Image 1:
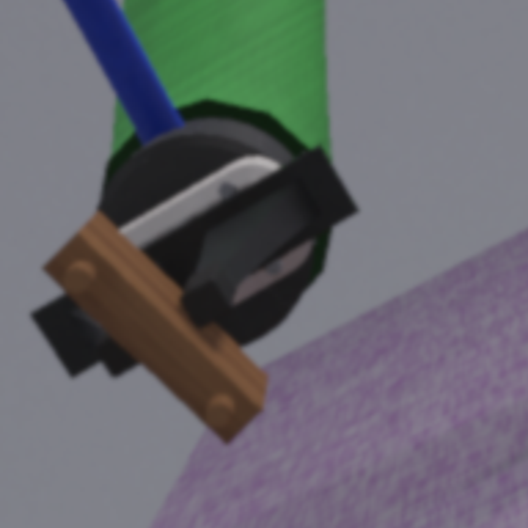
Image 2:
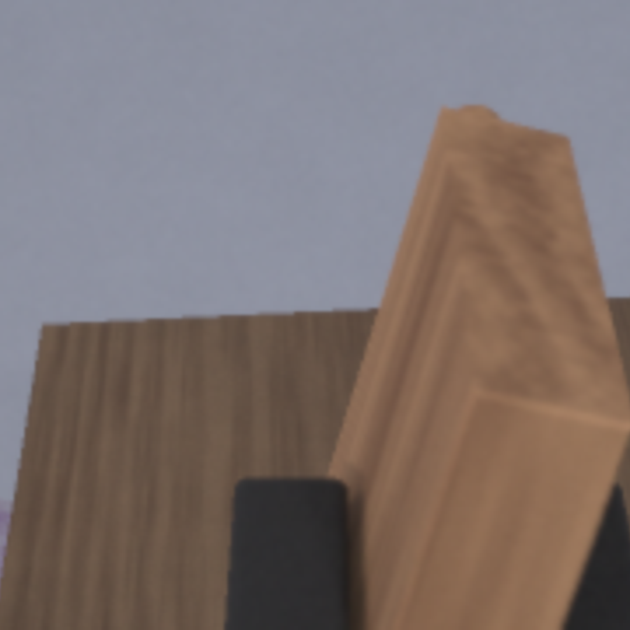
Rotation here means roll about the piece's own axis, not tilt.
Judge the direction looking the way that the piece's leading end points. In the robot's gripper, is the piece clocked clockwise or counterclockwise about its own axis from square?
Clockwise
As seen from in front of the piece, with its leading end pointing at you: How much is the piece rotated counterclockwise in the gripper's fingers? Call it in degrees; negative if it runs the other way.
14.2
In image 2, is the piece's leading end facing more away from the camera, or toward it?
Away
